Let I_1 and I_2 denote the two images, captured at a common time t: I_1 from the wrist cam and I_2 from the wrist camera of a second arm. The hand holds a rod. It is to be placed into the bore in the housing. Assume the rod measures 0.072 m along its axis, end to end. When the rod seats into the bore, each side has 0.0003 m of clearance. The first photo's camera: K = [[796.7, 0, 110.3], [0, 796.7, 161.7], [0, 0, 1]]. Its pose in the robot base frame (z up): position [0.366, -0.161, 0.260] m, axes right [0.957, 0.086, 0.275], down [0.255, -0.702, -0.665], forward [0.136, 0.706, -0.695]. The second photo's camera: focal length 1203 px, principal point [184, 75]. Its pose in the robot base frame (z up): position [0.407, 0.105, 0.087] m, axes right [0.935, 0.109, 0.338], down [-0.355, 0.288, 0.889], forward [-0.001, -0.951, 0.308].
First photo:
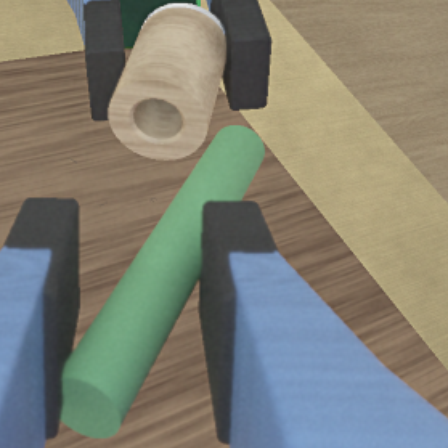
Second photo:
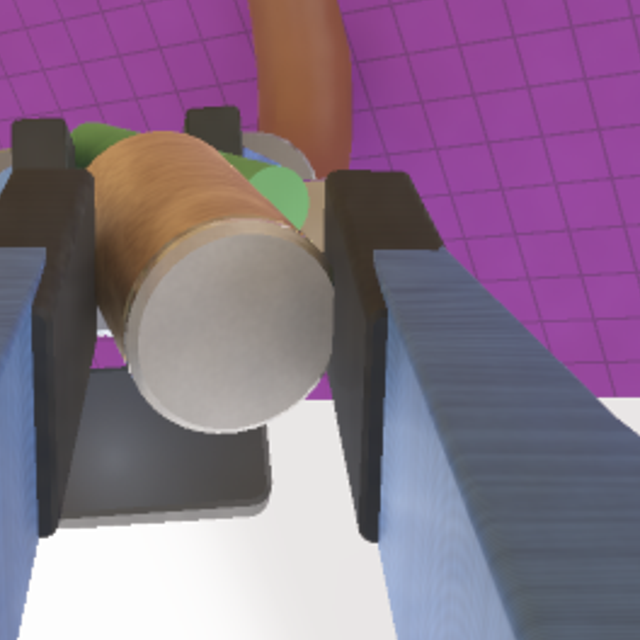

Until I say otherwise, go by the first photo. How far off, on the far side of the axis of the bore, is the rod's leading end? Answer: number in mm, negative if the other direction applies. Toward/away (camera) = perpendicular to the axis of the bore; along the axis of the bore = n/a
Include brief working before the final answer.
Leading end at [238, 148], bore at [157, 121]
Gap along the axis ≈ 10.2 mm
Pushed straight in, it lands at [245, 117]
Its miss has a component of 27.0 px to the near side
Scale that way ≈ 3.61 px/mm
Offset = 27.0 / 3.61 = 7.5 mm
So: -7.5
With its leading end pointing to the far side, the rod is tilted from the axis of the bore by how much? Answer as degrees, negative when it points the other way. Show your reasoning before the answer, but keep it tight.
If it were straight, the rod would be seen about 41° from end-on
It's seen about 33° from end-on
Its tail end leans 41 - 33 = 8° to the near side, so its leading end points to the far side
So: 8
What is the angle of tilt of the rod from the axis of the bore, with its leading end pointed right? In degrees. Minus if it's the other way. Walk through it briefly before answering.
Leading end at [238, 148]
50 mm back along its center line: [146, 303]
If it were straight, that would be at [195, 351]
The difference has a component of 61.2 px left
At about 6.49 px/mm, that's 61.2 / 6.49 = 9.4 mm
Its tail end leans asin(9.4 / 50) = 11° that way, so its leading end points right
So: 11
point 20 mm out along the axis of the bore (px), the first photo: [136, 182]
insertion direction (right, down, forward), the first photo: [0.25, -0.65, 0.72]
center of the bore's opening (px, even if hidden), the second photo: [156, 218]
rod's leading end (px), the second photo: [274, 205]
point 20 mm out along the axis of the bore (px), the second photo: [120, 169]
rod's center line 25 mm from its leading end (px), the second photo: [196, 181]
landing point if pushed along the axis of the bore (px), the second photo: [302, 231]
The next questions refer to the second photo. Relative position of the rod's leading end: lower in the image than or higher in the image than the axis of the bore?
lower
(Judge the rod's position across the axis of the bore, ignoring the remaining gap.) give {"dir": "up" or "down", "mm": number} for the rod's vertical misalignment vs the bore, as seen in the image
{"dir": "down", "mm": 3.6}
